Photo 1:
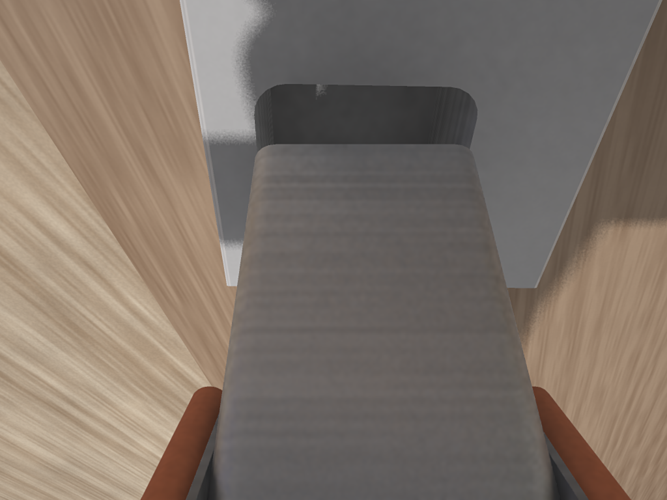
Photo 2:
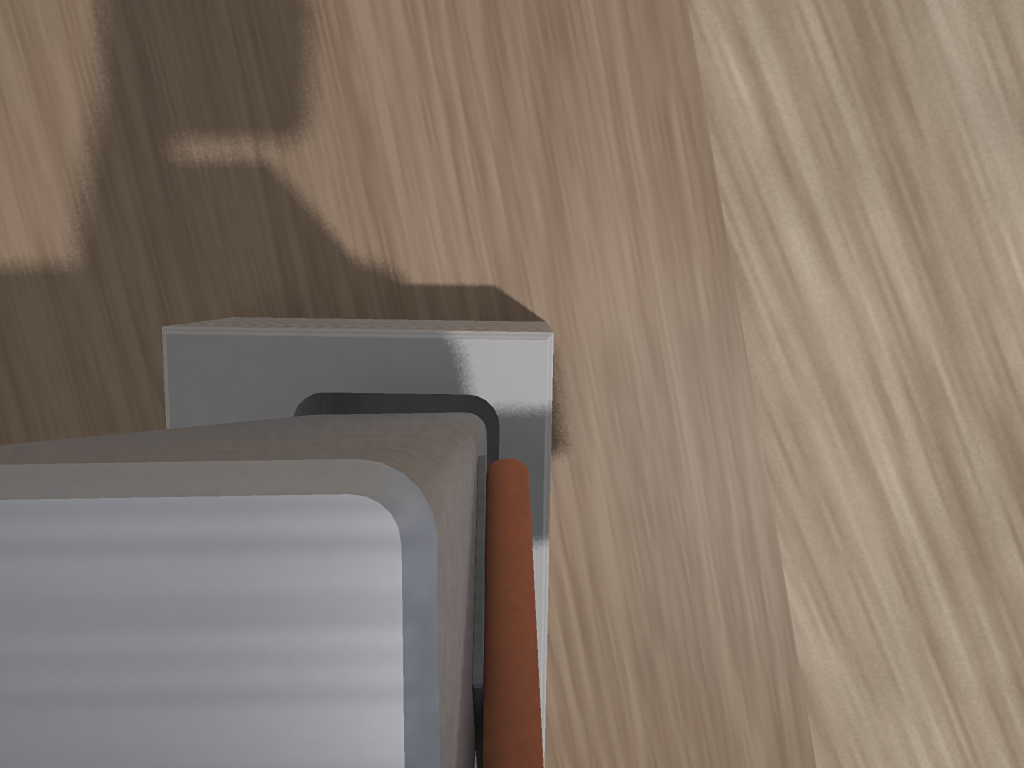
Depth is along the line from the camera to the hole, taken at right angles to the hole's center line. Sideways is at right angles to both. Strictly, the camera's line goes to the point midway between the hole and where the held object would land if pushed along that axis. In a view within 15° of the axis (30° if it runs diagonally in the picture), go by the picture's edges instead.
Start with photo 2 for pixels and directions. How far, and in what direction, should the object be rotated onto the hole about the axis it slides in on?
2 degrees clockwise

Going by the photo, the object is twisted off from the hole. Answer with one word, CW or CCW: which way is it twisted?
CCW

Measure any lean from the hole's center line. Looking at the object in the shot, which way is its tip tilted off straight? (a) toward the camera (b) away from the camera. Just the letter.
b
